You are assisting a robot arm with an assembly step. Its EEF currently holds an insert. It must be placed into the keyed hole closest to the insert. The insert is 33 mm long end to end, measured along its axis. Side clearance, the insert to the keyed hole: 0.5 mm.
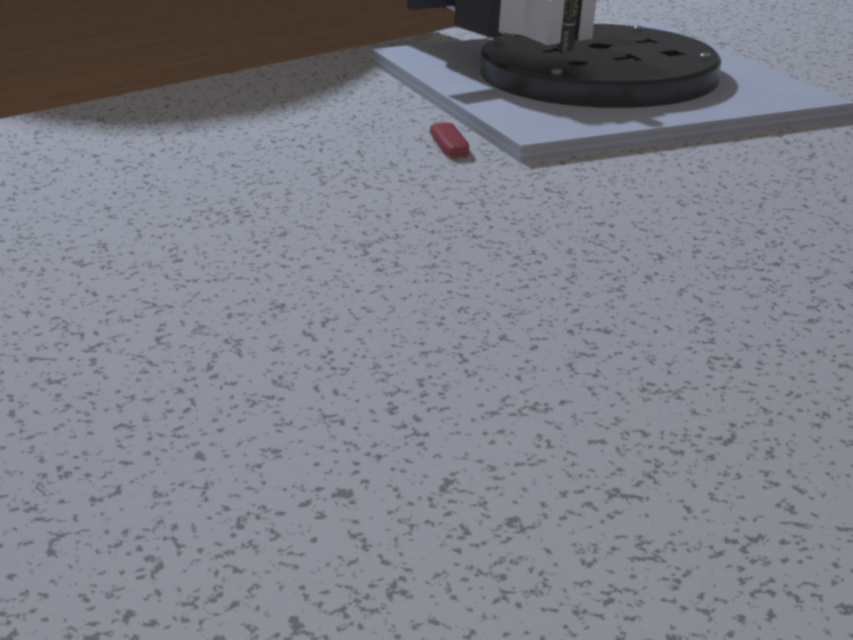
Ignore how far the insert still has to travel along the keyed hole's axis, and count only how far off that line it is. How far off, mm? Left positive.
6.3 mm

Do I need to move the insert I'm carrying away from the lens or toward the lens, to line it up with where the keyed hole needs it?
I need to move it away from the lens.

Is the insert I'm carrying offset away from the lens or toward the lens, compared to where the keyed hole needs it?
It's offset toward the lens.

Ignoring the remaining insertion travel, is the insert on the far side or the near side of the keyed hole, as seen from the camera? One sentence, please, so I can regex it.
It is on the near side.

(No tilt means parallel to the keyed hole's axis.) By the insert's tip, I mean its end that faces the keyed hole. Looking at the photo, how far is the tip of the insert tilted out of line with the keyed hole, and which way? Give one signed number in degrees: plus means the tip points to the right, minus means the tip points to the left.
-3°

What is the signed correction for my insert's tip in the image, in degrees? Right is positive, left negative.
3°

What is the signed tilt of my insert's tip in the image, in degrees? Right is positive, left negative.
-3°
